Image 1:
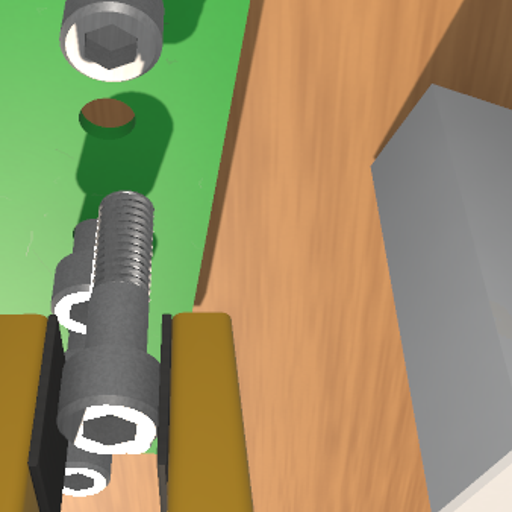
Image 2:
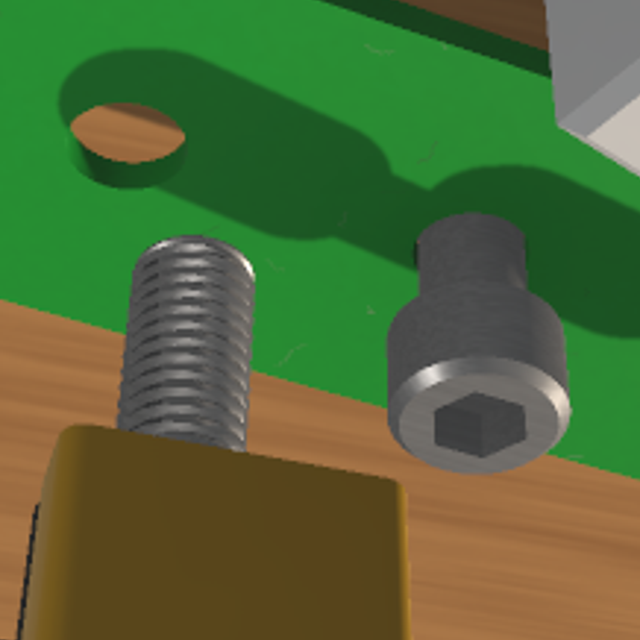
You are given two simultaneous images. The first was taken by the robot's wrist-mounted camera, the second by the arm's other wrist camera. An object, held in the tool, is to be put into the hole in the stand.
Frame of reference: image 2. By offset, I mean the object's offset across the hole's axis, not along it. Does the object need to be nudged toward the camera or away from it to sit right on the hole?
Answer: Away from it
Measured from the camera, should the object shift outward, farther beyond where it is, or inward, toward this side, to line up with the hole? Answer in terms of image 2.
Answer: Outward
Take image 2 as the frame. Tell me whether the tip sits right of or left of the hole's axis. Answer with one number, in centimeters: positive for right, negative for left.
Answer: 0.4
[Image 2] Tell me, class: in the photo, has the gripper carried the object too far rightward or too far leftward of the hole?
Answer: It has carried it too far rightward.
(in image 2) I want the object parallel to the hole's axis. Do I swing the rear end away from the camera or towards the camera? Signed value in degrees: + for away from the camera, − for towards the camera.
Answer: 0
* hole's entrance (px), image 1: (107, 119)
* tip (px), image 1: (126, 207)
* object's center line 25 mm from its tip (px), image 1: (110, 423)
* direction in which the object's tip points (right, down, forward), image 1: [-0.01, -0.66, 0.76]
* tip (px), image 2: (194, 273)
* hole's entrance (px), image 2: (126, 147)
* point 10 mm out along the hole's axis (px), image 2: (109, 293)
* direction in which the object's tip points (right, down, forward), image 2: [-0.01, -0.66, 0.75]
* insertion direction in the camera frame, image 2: [-0.01, -0.66, 0.76]
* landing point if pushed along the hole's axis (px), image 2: (205, 128)
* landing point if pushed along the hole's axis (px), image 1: (131, 142)
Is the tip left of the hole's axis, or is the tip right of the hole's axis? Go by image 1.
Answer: right
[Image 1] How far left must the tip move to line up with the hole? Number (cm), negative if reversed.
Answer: 0.3
